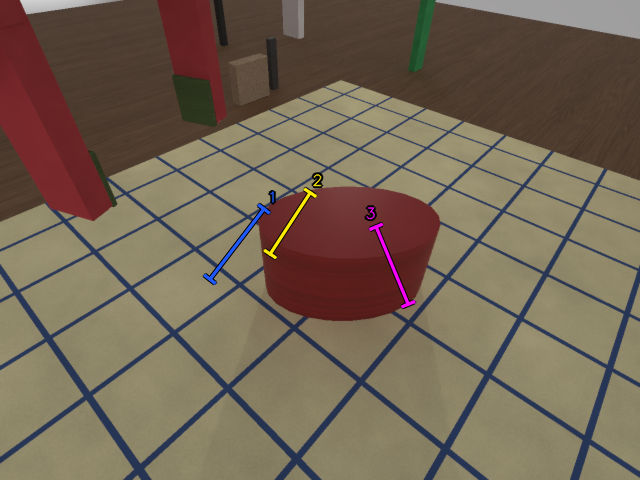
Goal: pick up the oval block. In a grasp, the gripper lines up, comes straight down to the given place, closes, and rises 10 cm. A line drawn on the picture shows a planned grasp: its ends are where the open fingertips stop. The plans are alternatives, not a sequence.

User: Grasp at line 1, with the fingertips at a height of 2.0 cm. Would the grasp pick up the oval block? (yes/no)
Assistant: no

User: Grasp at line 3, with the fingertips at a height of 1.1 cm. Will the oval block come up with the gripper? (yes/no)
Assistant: yes

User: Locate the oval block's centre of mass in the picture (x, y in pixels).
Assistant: (346, 252)
